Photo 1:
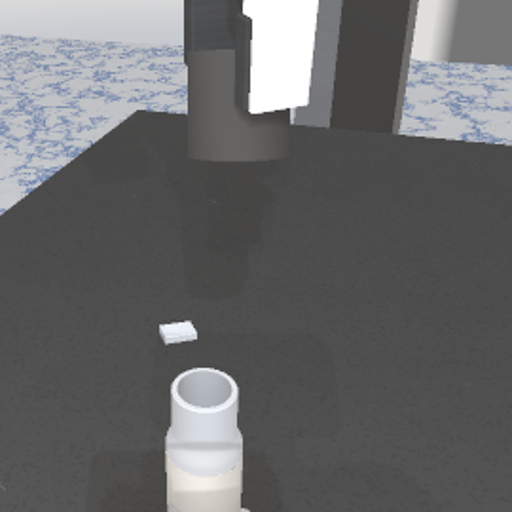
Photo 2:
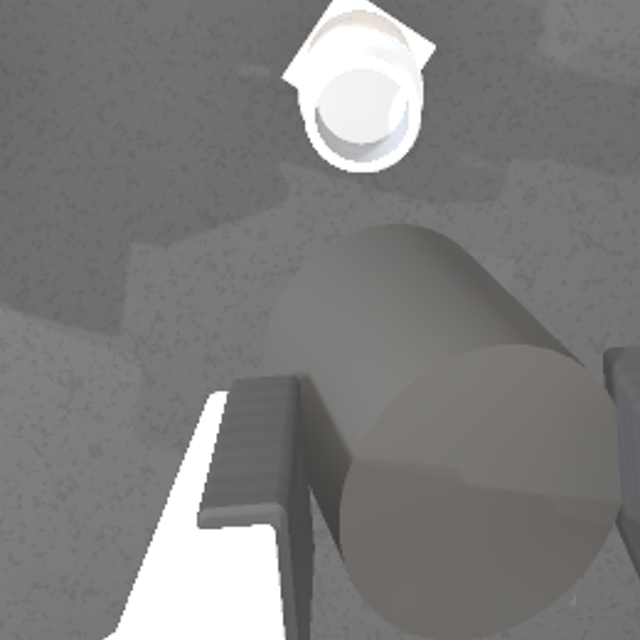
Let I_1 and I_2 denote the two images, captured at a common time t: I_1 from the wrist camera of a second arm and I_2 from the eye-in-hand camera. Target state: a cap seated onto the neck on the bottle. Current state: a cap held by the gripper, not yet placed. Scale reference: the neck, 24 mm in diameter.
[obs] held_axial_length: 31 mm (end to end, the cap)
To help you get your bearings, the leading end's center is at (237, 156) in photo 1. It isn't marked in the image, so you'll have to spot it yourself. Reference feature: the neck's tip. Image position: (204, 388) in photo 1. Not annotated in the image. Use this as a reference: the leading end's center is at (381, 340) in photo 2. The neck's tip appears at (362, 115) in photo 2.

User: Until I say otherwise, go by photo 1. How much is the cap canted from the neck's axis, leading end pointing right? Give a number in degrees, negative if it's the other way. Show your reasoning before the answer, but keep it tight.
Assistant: Leading end at (237, 156)
10 mm back along its center line: (238, 123)
If it were straight, that would be at (238, 125)
The difference has a component of 0.4 px left
At about 3.38 px/mm, that's 0.4 / 3.38 = 0.1 mm
Its back end leans asin(0.1 / 10) = 1° that way, so its leading end points right
Answer: 1
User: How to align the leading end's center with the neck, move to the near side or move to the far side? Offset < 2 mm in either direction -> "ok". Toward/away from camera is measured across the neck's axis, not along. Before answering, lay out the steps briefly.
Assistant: Leading end at (237, 156), neck at (204, 388)
Gap along the axis ≈ 89.2 mm
Pushed straight on, it lands at (231, 381)
Its miss has a component of 8.3 px to the far side
Scale that way ≈ 1.84 px/mm
Offset = 8.3 / 1.84 = 4.5 mm
Answer: Near side
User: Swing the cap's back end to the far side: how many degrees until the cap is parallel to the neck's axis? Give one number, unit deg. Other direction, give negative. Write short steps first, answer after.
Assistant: Leading end at (237, 156)
10 mm back along its center line: (238, 123)
If it were straight, that would be at (238, 125)
The difference has a component of 4.0 px to the far side
At about 1.27 px/mm, that's 4.0 / 1.27 = 3.1 mm
Its back end leans asin(3.1 / 10) = 18° that way, so its leading end points to the near side
Answer: -18
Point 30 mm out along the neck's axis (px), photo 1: (204, 321)
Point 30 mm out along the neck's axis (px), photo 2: (364, 148)
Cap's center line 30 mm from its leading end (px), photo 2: (482, 485)
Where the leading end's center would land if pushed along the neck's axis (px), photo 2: (368, 166)
